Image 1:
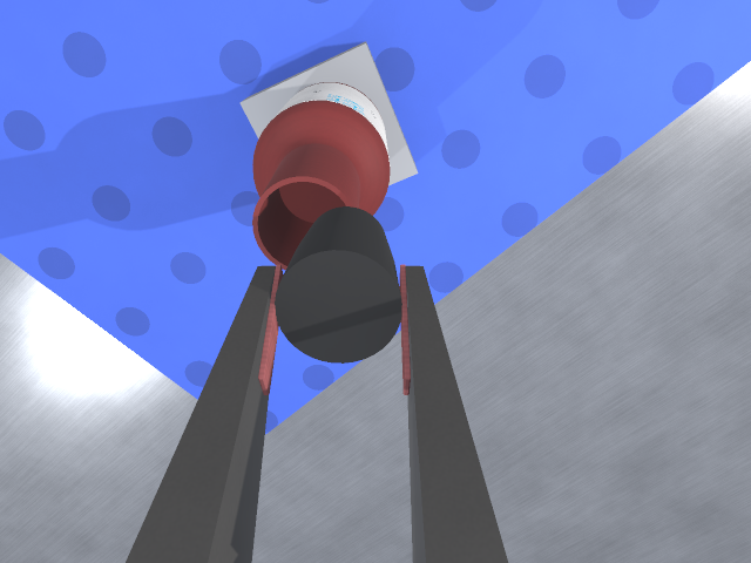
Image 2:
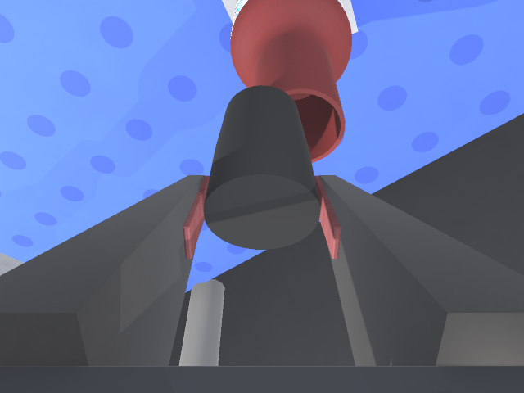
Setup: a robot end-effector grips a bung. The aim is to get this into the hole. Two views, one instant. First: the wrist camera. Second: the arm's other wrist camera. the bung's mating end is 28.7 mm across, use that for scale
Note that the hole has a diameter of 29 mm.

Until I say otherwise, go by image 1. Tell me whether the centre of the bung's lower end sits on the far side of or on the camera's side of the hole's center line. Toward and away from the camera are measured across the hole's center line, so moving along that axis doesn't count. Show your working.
Image 1: leading end at x=347, y=244, hole at x=305, y=227
Image 2: leading end at x=261, y=117, hole at x=298, y=130
Let g be the gap along the axis, d the offset away from image 1's camera, and s the offset to the right in image 1
s ≈ 13.6 mm
In image 1 it looks 1.2 mm out along the axis: 0.37 g + 0.92 d - 0.1 s = 1.2
In image 2 it looks -5.5 mm out along the axis: 0.59 g - 0.75 d - 0.29 s = -5.5
Solving: g = 0.6 mm, d = 2.5 mm
So: Far side
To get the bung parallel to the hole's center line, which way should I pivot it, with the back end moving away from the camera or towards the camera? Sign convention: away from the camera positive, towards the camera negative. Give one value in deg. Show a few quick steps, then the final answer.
If it were straight, the bung would be seen about 23° from end-on
It's seen about 21° from end-on
Its back end leans 23 - 21 = 2° towards the camera, so its leading end points away from the camera
So: +2
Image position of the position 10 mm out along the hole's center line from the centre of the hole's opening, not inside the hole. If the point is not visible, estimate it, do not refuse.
x=301, y=240
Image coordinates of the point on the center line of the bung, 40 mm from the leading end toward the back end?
x=339, y=303
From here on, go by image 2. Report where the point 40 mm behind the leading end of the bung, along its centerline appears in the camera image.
x=261, y=207
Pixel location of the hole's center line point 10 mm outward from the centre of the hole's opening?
x=300, y=148
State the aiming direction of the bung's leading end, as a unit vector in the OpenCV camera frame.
[0.00, -0.74, 0.68]
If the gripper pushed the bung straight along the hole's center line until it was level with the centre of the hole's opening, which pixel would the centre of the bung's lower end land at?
x=262, y=116
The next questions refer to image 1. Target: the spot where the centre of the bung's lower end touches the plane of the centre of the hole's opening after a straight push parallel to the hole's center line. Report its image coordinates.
x=347, y=244
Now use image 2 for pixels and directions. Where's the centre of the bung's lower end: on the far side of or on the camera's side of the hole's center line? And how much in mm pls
Camera's side, 6.3 mm
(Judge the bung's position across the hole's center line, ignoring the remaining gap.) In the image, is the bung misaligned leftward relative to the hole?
Yes
